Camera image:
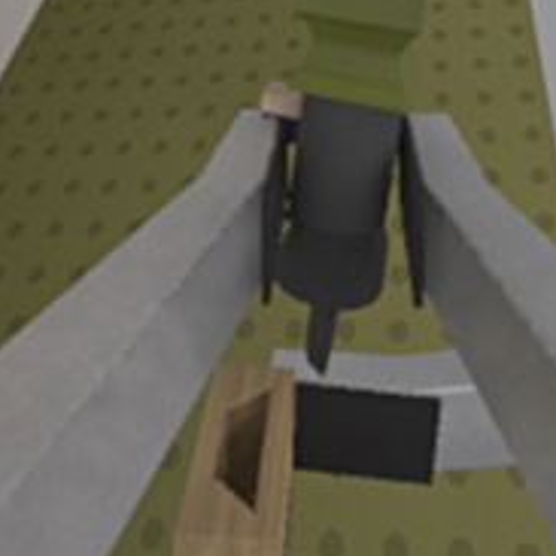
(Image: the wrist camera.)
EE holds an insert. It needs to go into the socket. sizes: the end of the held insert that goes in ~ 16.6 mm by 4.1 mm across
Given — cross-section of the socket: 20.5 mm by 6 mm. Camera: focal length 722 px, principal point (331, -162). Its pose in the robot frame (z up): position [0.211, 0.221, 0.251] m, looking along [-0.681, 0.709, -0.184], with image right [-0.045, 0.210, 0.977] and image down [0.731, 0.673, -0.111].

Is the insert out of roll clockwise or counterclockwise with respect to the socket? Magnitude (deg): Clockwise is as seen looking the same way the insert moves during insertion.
clockwise, 8°
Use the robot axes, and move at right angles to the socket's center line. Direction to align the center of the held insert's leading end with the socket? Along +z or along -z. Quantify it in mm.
-z, 8.0 mm
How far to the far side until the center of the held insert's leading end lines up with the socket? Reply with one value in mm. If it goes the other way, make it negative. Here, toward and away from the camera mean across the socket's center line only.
-11.8
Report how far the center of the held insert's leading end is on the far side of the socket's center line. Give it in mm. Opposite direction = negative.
+11.8
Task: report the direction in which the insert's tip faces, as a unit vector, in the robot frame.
[0.72, 0.65, -0.25]
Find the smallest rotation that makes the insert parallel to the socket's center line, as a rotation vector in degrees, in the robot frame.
[4, -4, 0]
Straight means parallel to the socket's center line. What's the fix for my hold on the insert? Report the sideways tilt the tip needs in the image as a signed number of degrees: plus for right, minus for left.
6°
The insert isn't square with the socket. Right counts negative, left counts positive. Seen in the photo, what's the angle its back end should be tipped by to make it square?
6°
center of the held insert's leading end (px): (320, 348)
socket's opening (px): (242, 439)
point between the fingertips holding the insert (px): (343, 153)
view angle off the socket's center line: 50°
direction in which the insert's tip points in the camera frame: [-0.14, 0.99, 0.02]
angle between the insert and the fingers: 89°
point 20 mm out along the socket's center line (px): (247, 296)
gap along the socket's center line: 4.4 mm
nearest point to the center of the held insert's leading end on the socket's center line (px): (243, 407)
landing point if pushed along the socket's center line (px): (319, 376)
